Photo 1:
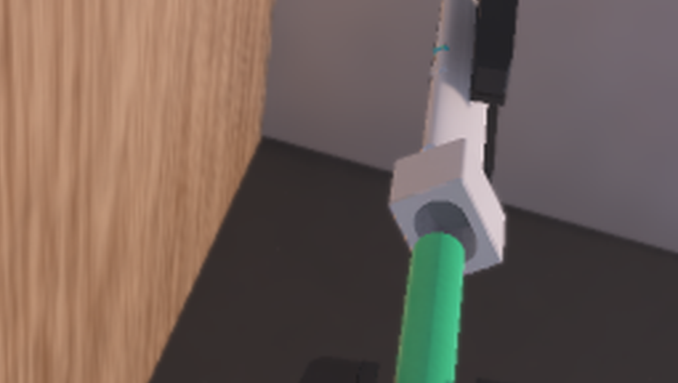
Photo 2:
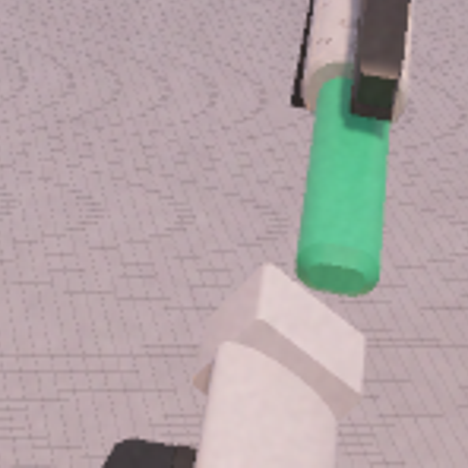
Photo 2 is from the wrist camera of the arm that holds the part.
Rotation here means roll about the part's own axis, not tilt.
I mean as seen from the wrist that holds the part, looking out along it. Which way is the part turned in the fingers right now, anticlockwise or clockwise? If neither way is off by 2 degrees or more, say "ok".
Clockwise

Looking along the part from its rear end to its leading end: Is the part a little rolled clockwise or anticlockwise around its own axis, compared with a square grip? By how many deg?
Clockwise, 31 degrees

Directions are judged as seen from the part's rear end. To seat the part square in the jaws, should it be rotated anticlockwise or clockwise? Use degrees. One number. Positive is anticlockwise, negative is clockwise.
31
